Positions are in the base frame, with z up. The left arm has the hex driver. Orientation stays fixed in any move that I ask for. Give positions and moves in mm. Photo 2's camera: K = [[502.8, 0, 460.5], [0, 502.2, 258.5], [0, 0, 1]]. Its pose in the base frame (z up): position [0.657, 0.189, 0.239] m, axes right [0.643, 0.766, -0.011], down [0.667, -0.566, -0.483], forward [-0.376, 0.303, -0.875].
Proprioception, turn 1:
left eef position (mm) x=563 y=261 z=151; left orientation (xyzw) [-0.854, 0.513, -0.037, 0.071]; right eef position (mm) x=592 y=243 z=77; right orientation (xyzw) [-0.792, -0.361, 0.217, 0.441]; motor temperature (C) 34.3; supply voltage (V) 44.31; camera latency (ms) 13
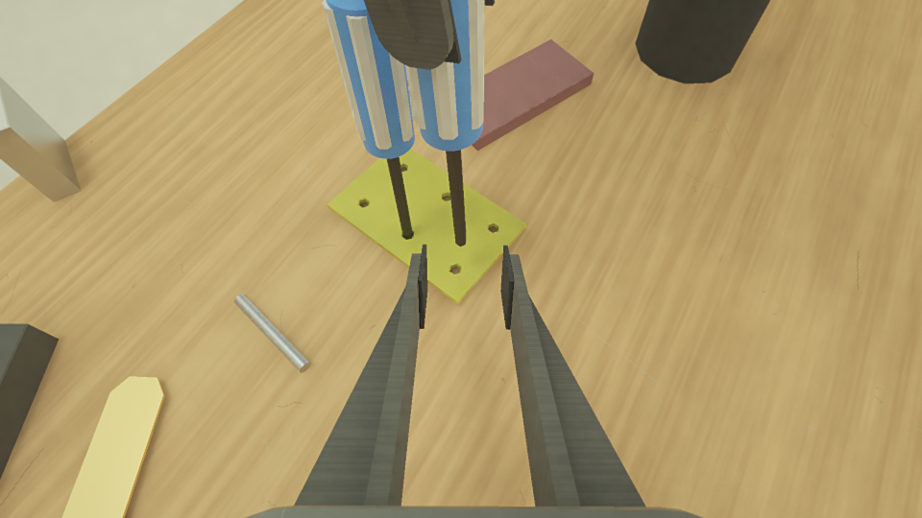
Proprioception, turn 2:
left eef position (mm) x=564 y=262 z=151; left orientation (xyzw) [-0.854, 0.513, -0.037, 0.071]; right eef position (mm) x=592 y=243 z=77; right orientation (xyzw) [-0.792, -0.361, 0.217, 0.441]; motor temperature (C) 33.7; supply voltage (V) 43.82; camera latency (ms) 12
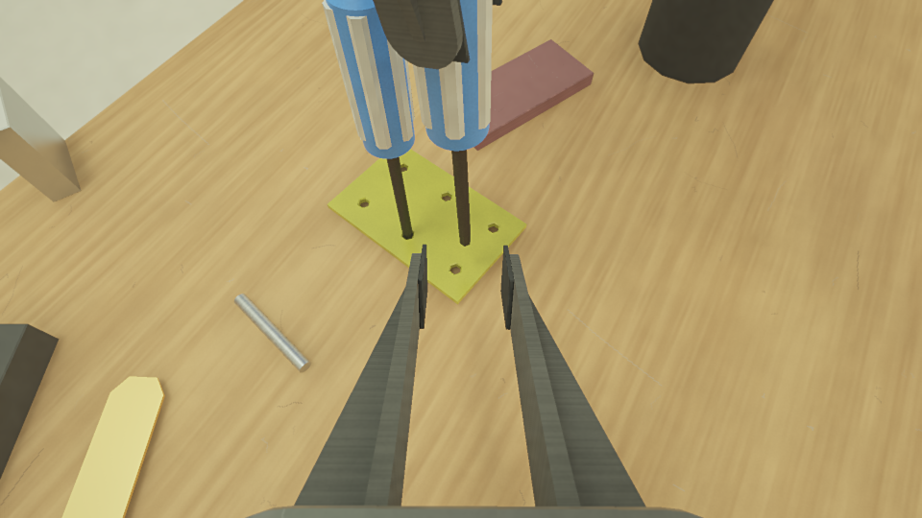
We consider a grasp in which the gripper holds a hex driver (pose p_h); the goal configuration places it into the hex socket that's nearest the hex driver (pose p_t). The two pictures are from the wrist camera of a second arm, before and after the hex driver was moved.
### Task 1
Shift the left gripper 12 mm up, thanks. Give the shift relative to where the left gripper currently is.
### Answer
x=0 y=0 z=12
